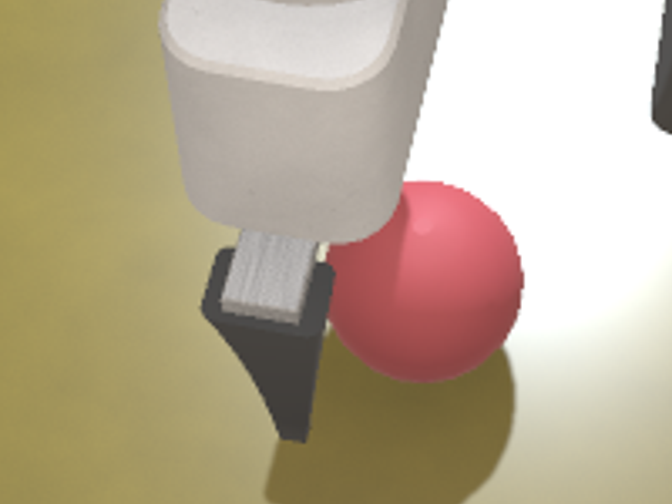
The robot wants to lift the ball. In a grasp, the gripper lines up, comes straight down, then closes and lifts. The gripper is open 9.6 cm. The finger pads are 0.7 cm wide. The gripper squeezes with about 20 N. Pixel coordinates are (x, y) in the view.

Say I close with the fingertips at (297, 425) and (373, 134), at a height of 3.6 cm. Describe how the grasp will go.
A finger catches its edge, and pushes it aside.
